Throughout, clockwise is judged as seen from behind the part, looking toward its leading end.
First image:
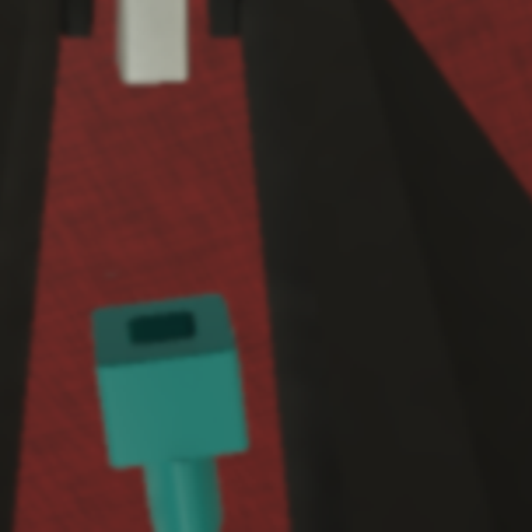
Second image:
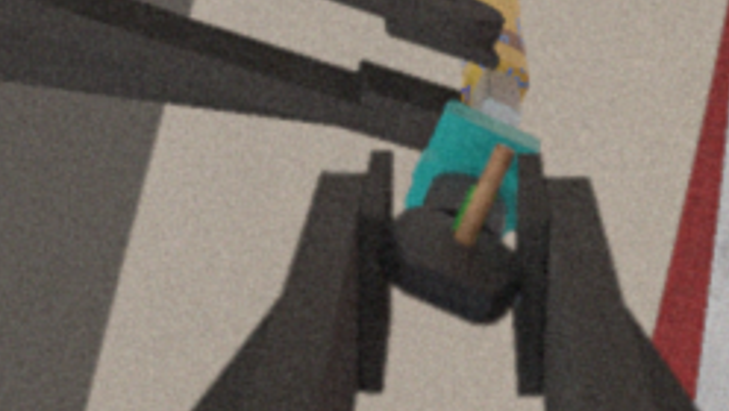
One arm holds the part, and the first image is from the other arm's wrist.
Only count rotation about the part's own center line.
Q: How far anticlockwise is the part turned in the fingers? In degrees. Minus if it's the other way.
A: -23
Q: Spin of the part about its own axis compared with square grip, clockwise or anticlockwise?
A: Clockwise
